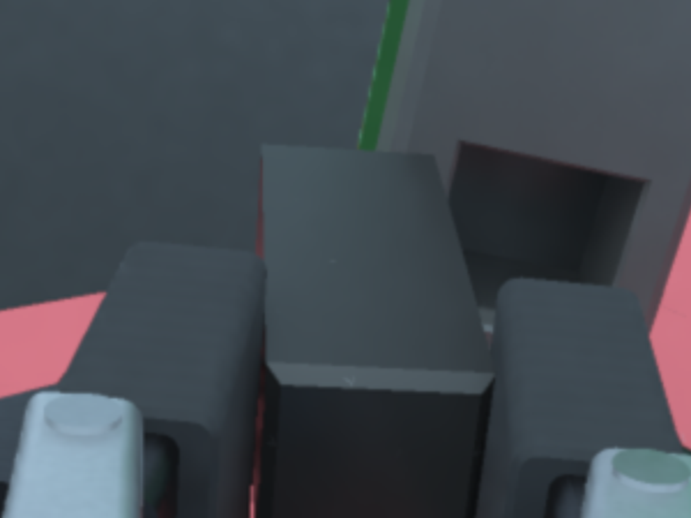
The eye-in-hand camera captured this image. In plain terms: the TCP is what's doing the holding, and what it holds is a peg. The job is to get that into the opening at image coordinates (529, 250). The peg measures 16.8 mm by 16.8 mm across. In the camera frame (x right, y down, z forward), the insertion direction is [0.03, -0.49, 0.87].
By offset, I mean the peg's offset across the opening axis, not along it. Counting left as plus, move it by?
-19.1 mm
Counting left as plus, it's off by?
19.1 mm
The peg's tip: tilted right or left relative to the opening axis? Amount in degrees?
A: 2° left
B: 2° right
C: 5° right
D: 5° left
D
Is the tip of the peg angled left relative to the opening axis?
Yes
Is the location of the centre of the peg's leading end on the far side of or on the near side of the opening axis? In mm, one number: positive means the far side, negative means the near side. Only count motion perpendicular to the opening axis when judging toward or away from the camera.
-5.6
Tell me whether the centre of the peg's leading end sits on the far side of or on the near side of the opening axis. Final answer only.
Near side
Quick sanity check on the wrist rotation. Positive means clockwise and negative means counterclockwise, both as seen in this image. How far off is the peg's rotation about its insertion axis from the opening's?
-7°
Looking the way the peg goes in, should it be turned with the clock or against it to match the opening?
With it
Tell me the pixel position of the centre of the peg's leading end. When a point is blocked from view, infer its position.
x=341, y=225
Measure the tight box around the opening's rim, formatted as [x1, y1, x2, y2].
[419, 145, 645, 348]
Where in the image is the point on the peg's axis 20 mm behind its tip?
x=351, y=310
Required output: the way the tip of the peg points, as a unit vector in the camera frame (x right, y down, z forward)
[-0.05, -0.48, 0.87]
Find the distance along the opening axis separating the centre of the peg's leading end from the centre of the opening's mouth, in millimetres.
5.2
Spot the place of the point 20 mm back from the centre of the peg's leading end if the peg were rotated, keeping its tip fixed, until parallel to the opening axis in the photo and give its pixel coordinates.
x=332, y=312
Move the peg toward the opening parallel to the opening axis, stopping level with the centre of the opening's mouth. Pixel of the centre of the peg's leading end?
x=343, y=205
